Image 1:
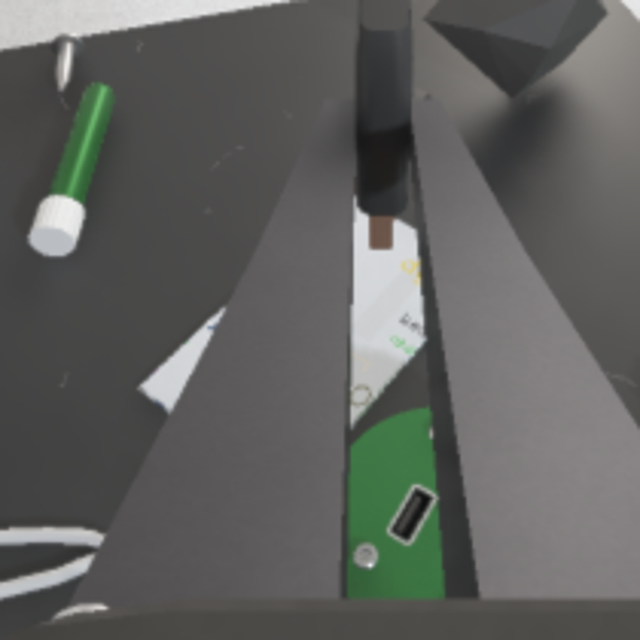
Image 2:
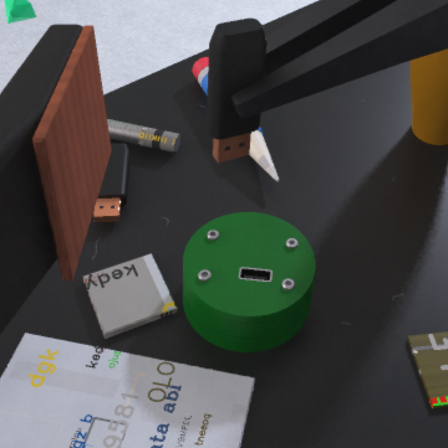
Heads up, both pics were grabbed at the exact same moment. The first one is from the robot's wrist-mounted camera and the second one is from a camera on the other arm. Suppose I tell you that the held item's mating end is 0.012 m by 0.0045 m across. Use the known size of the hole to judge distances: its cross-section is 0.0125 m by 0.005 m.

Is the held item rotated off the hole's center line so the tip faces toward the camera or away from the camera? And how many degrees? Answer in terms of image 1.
1° away
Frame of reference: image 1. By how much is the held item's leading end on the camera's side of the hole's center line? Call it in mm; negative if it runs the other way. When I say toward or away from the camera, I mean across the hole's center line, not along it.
-16.8
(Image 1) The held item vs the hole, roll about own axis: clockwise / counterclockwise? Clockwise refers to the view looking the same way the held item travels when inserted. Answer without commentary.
counterclockwise
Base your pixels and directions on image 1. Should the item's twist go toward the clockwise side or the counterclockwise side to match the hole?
clockwise
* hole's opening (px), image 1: (412, 514)
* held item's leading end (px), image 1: (380, 225)
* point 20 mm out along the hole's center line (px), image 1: (415, 470)
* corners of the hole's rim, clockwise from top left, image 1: (416, 486), (434, 497), (408, 543), (389, 531)
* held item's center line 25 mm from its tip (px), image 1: (382, 130)
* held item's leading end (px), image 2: (231, 155)
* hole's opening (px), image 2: (255, 274)
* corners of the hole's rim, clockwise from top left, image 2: (241, 268), (270, 271), (269, 280), (240, 277)
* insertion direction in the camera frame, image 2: [-0.07, 0.83, 0.55]
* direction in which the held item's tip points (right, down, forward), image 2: [-0.09, 0.83, 0.55]
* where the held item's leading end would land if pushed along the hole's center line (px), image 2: (225, 303)
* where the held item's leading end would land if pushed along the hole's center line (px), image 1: (375, 443)
